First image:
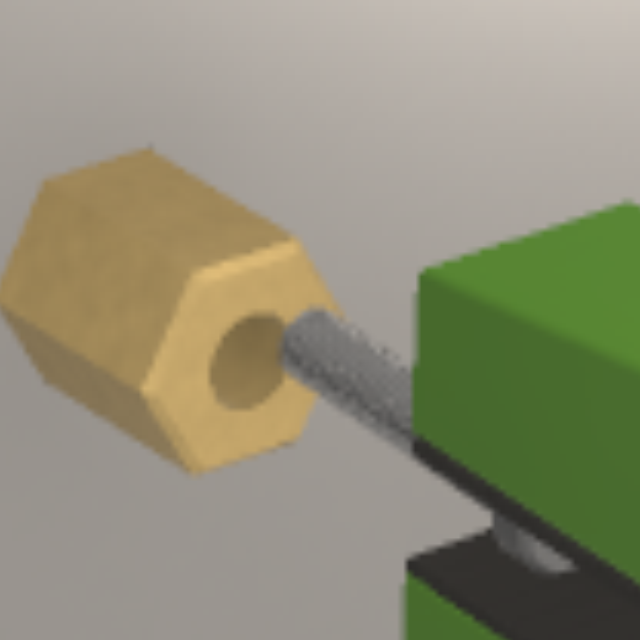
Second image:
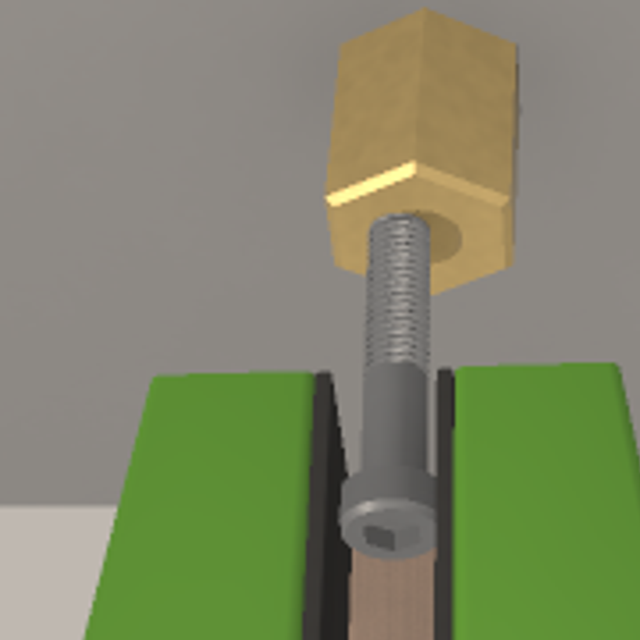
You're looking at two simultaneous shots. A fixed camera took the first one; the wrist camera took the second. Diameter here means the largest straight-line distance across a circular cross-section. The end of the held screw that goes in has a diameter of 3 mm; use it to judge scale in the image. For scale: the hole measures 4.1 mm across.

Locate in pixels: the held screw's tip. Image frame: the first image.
(306, 341)
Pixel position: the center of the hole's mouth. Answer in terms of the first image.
(251, 361)
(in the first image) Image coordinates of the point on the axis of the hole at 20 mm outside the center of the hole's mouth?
(571, 560)
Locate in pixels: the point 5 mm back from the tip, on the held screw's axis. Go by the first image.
(384, 393)
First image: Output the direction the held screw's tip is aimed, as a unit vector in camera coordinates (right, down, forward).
[-0.61, -0.48, 0.63]
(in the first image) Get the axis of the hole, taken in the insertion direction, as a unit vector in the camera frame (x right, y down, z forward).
[-0.62, -0.45, 0.65]
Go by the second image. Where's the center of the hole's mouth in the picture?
(420, 238)
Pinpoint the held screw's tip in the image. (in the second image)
(399, 231)
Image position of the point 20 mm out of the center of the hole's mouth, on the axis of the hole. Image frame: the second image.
(395, 601)
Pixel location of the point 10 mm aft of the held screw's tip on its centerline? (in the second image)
(395, 405)
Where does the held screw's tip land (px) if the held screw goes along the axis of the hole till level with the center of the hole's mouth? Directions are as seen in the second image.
(400, 213)
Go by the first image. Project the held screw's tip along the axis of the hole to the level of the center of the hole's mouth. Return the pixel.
(289, 330)
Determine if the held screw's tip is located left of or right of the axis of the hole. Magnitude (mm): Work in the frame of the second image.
1.0 mm left
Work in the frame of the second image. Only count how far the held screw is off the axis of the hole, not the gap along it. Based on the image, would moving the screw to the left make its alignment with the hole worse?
Yes
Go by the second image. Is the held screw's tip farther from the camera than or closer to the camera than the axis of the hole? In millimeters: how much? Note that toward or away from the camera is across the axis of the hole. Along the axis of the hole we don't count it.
1.7 mm closer
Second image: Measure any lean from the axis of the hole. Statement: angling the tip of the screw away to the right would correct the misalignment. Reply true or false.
true
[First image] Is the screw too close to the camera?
No.
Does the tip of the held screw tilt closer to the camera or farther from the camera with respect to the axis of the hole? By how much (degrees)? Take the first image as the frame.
1° closer
